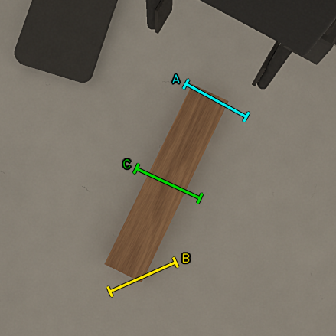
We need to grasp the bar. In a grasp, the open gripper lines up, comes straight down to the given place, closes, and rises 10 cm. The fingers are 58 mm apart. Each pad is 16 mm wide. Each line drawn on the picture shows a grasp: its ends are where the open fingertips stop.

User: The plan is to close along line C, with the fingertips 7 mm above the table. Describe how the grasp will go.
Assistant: It's held firmly, and lifts cleanly.
